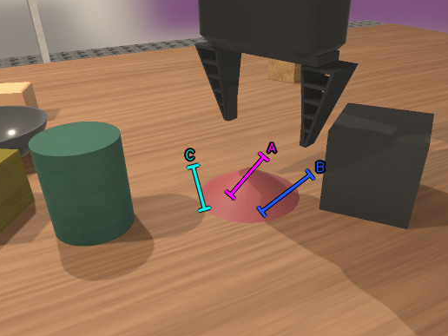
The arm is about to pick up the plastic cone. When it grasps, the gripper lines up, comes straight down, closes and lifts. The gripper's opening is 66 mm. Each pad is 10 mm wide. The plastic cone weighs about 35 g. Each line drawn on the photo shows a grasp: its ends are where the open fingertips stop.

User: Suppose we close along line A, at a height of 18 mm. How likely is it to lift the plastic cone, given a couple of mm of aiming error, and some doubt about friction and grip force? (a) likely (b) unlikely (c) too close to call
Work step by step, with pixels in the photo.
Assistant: Open fingertips: (230, 194) and (263, 156)
Way in: clear.
The fingers overlap it by 4 mm from their tips.
They meet a corner or a slope.
That's too steep for friction to hold.
Answer: b
